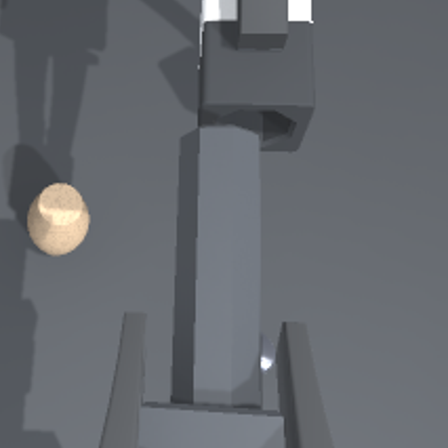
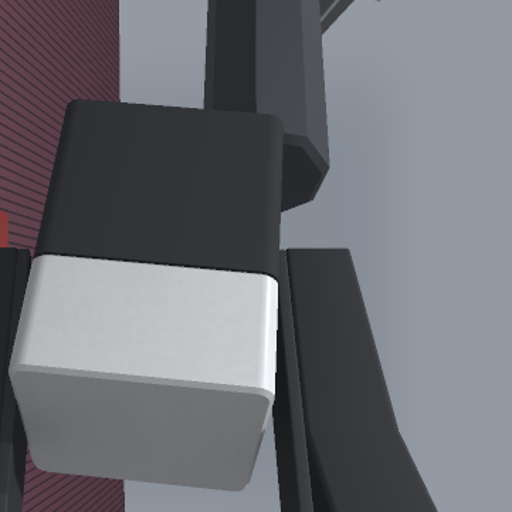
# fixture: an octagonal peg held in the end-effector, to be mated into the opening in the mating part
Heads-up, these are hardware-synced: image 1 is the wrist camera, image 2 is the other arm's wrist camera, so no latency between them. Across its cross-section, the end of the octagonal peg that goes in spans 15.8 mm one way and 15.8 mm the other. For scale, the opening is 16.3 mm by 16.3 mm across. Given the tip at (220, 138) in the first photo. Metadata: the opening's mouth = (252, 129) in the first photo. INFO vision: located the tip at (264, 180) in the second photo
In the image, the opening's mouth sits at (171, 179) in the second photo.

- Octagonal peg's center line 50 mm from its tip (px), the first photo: (216, 388)
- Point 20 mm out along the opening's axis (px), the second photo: (185, 65)
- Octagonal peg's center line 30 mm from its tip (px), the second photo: (262, 29)
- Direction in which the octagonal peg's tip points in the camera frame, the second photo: [-0.07, 0.85, -0.52]
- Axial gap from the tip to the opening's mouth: 0.84 cm
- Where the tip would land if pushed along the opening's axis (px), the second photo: (261, 229)
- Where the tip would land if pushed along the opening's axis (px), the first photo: (220, 103)
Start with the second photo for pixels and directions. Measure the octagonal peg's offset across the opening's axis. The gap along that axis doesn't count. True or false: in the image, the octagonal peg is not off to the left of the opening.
True
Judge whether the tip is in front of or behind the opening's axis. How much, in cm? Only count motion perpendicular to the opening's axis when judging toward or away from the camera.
Behind, 0.82 cm
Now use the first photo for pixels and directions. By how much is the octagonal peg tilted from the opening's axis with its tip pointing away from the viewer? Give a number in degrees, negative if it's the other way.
-2.5
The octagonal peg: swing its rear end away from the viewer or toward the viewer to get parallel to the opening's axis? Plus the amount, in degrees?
Toward, 2.5°
